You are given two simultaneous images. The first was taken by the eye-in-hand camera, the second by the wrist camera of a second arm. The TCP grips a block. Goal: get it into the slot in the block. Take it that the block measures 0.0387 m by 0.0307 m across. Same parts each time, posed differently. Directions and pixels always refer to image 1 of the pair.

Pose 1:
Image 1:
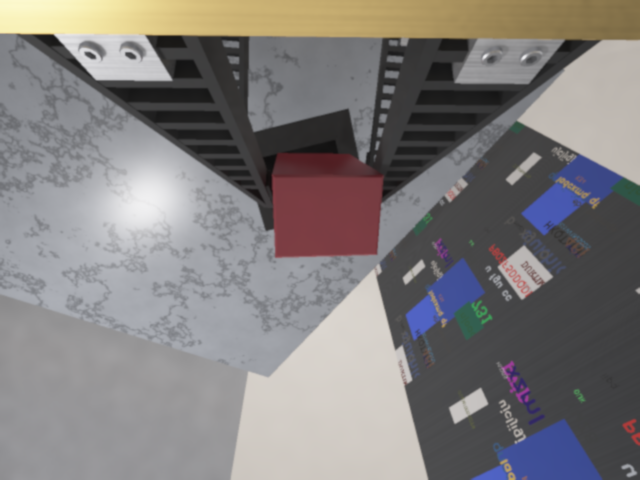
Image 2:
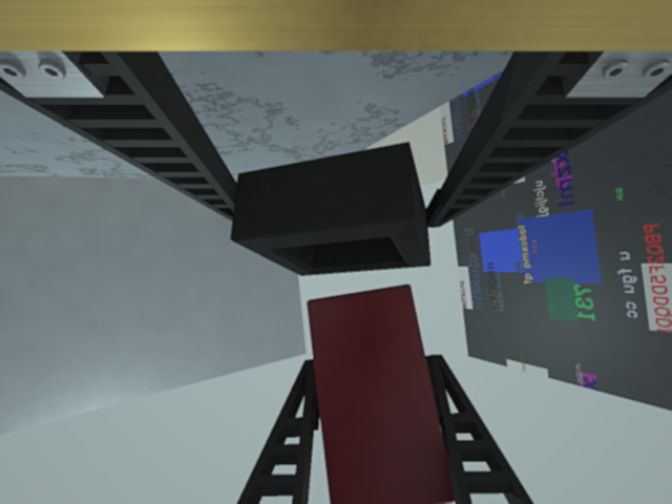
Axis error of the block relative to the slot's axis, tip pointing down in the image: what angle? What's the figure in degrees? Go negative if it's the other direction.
-3
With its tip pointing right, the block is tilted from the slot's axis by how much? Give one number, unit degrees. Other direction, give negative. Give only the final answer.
-8
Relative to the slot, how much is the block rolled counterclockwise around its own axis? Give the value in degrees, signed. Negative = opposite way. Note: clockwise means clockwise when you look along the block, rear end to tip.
-14
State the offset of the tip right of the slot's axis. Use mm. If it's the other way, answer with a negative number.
6
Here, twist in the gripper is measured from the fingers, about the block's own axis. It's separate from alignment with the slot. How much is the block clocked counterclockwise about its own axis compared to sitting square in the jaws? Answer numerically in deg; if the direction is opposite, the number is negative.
-1
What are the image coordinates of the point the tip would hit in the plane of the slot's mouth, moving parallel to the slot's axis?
(315, 177)
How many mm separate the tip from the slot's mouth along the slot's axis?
17 mm

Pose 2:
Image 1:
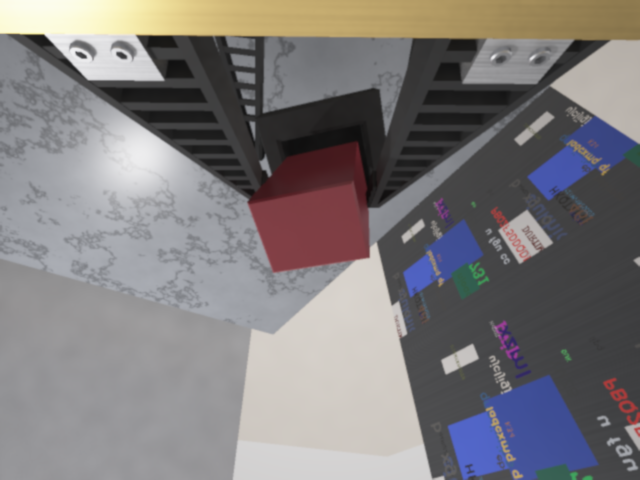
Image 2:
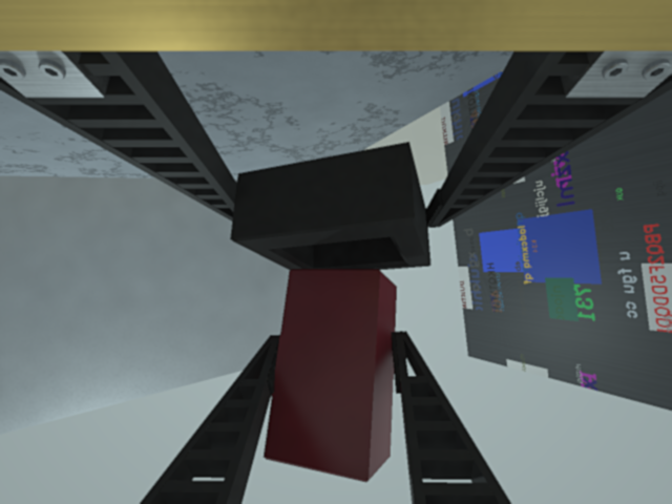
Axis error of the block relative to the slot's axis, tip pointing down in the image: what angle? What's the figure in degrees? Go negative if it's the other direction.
-1
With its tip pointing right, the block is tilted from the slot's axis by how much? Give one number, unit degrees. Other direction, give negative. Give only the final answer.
5
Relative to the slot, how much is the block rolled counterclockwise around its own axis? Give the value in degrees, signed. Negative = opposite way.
2
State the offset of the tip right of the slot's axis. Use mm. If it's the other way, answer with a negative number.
0
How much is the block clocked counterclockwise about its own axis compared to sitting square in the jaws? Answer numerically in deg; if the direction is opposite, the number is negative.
14
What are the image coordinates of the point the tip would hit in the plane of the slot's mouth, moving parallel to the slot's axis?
(328, 172)
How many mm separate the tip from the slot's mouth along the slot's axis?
8 mm

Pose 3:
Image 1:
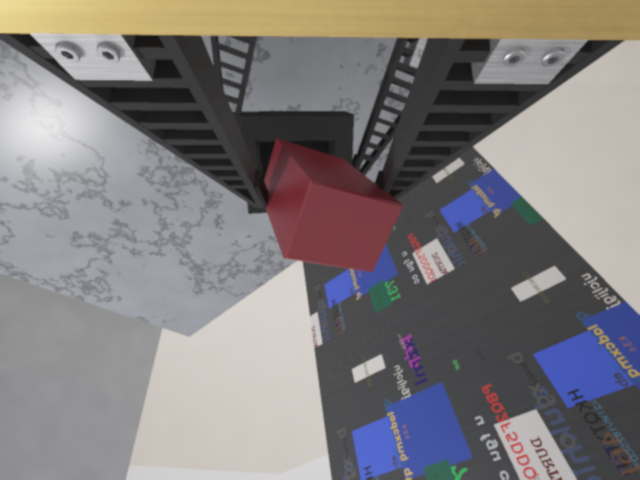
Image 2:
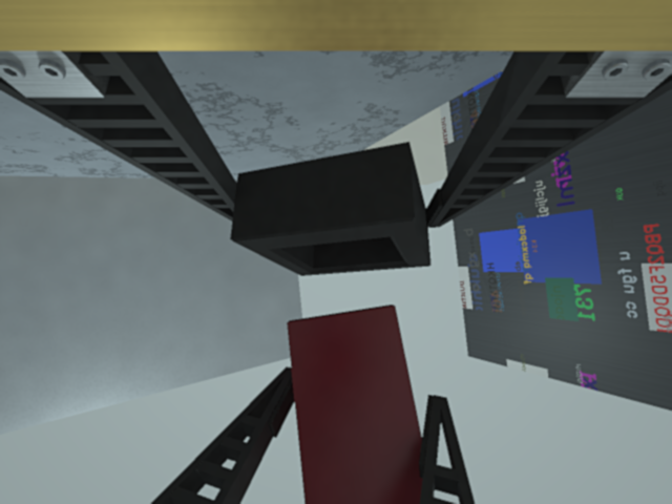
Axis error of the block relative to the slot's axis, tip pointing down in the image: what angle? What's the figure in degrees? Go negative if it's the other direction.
-3
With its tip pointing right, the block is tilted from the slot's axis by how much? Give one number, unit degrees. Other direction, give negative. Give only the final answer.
-8
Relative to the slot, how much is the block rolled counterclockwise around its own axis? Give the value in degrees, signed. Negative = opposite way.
-20
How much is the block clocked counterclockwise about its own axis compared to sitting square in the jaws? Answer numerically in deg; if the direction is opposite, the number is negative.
-20
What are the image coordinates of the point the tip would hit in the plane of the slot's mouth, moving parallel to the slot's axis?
(298, 165)
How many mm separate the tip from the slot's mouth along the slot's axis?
25 mm

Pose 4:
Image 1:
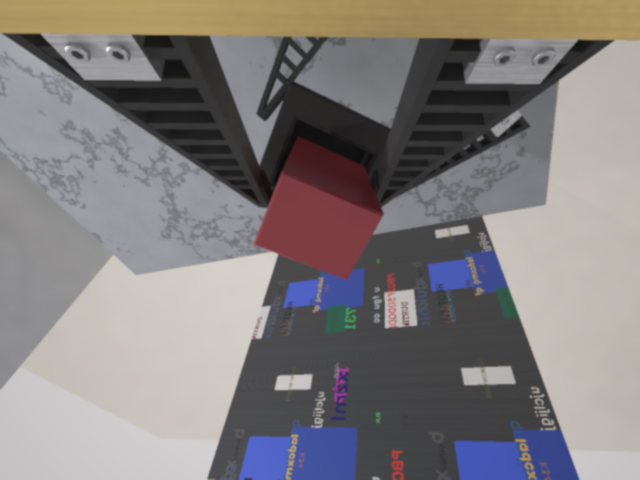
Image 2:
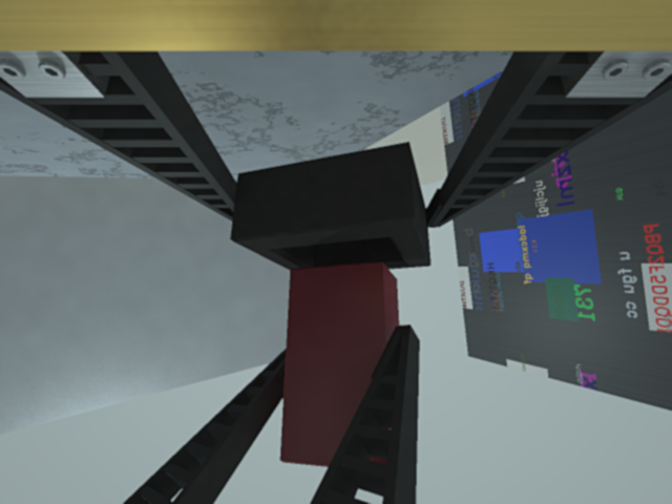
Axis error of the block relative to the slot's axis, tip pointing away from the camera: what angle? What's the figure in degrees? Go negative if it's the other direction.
0
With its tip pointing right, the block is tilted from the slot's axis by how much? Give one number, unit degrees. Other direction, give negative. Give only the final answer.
0
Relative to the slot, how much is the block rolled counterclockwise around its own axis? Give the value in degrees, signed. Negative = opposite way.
0
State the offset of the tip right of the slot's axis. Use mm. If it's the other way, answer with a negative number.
-1
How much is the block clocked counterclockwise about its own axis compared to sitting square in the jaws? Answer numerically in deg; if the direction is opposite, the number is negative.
-24
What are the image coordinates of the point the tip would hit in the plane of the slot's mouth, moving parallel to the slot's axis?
(320, 173)
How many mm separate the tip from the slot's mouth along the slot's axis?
6 mm

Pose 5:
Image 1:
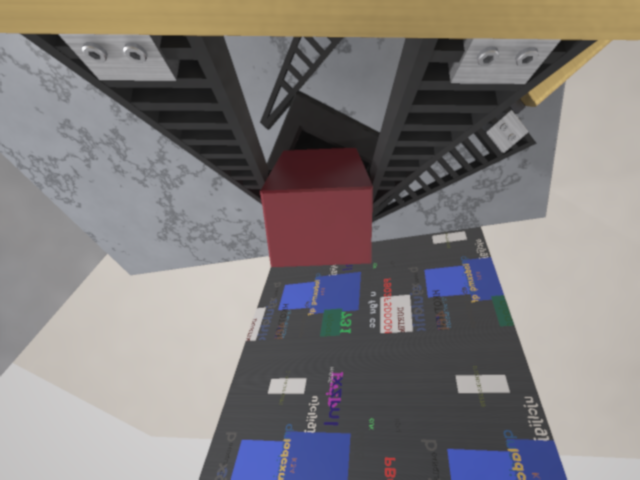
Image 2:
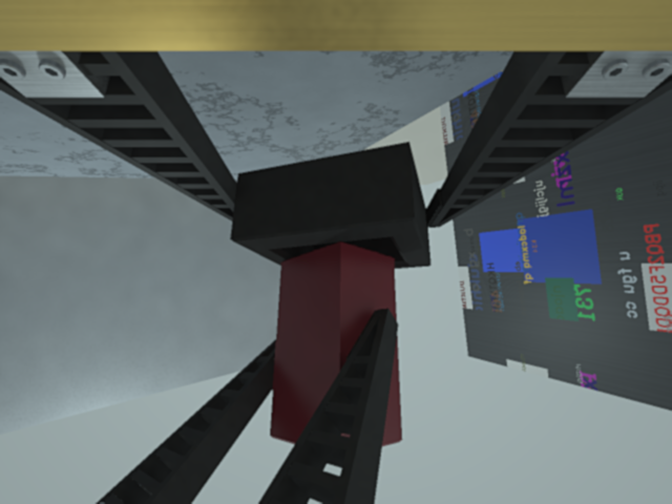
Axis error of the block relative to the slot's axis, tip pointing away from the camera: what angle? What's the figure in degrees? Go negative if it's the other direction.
0
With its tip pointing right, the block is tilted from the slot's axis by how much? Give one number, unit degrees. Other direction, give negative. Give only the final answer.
0
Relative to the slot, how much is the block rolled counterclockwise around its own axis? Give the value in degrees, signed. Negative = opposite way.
28
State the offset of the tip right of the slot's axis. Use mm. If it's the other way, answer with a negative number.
-3
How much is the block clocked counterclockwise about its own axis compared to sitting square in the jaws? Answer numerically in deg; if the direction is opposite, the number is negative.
3
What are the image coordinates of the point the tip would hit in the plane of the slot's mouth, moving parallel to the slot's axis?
(321, 176)
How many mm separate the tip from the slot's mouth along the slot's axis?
0 mm
